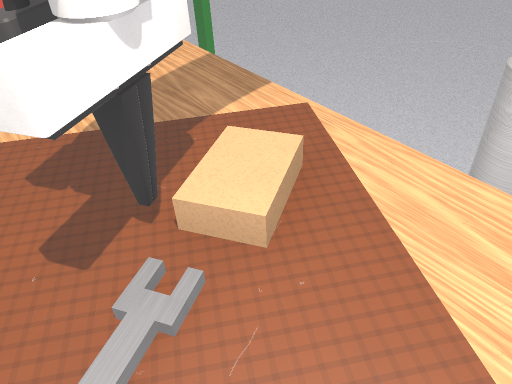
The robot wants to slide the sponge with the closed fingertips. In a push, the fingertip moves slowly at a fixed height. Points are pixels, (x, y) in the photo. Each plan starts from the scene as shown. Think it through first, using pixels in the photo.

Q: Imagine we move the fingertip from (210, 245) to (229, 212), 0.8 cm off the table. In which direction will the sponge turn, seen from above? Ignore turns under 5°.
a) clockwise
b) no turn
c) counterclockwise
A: Center of mass: (244, 179)
Looking along the push, its line passes 0.1 cm left of the center of mass.
That leaves almost no lever to turn it.
Answer: b

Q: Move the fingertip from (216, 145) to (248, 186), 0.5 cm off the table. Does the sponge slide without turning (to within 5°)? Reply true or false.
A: Center of mass: (244, 179)
Looking along the push, its line passes 0.4 cm left of the center of mass.
The fingertip meets that side 46° from head-on, so it slides along it, and the force ends up left of the center of mass.
That turns it clockwise.
Answer: false

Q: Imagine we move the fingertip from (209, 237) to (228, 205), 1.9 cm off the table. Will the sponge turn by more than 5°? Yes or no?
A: Center of mass: (244, 179)
Looking along the push, its line passes 0.1 cm right of the center of mass.
That leaves almost no lever to turn it.
Answer: No

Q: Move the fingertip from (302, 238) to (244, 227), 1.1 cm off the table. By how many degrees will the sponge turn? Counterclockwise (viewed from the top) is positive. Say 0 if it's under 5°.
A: Center of mass: (244, 179)
Looking along the push, its line passes 4.8 cm left of the center of mass.
Pushing on the left turns it clockwise.
Answer: -16

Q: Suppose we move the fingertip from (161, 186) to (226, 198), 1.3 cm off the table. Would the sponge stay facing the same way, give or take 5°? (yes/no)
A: Center of mass: (244, 179)
Looking along the push, its line passes 2.3 cm right of the center of mass.
Pushing on the right turns it counterclockwise.
Answer: no

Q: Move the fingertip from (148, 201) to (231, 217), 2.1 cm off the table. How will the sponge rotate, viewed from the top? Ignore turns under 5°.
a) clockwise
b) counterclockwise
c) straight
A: Center of mass: (244, 179)
Looking along the push, its line passes 5.1 cm right of the center of mass.
Pushing on the right turns it counterclockwise.
Answer: b
